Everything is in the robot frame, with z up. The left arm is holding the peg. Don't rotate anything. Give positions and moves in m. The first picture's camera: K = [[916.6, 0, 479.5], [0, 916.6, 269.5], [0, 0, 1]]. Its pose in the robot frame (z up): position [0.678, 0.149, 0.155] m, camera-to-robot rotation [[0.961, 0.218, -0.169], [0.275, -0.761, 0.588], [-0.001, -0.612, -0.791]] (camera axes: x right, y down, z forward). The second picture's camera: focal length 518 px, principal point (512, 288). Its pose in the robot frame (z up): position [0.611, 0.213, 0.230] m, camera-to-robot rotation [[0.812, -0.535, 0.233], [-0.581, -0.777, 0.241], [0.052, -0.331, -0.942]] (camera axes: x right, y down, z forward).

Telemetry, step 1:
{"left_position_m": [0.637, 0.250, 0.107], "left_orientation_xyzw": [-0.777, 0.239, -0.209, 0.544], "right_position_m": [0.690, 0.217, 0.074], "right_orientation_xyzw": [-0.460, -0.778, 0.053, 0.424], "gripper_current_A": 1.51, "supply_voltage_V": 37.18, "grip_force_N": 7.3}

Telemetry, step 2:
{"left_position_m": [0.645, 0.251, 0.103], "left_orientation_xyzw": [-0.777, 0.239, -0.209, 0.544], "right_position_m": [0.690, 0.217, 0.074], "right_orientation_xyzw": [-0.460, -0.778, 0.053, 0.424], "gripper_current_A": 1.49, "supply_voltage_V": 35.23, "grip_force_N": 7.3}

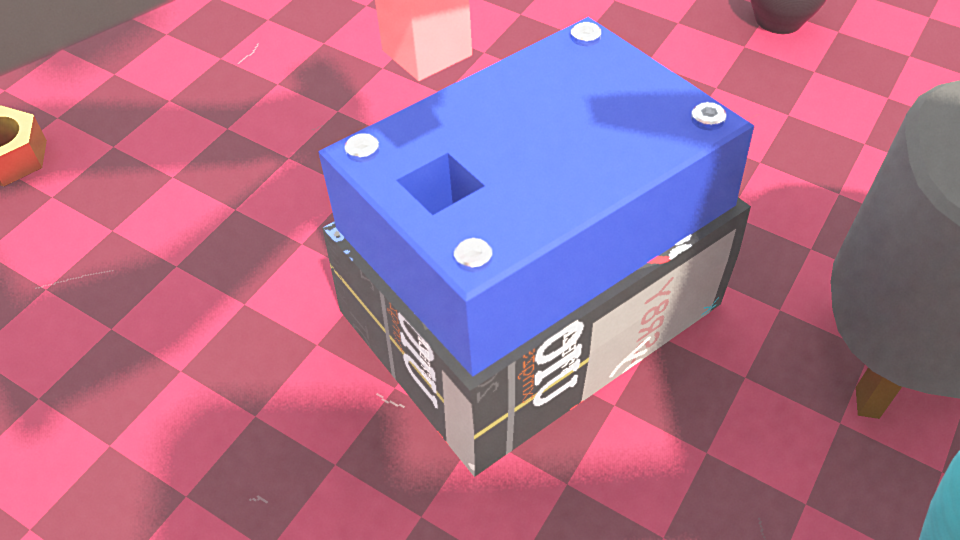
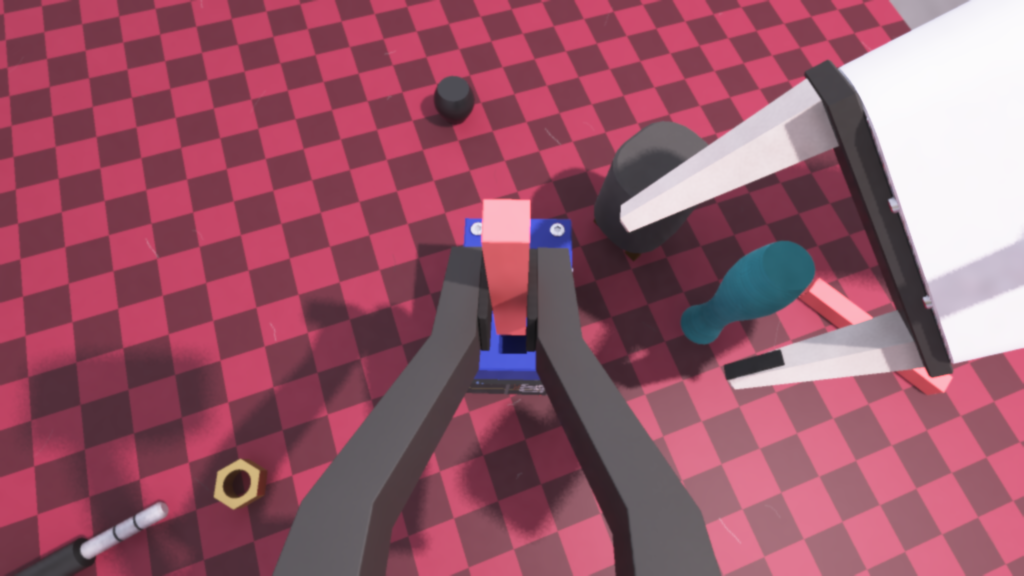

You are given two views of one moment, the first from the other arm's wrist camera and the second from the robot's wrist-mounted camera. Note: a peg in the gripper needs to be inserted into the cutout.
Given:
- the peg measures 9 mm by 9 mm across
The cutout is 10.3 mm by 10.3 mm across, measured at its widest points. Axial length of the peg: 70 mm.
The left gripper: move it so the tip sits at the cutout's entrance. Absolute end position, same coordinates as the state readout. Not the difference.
[0.646, 0.250, 0.078]
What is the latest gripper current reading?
1.49 A
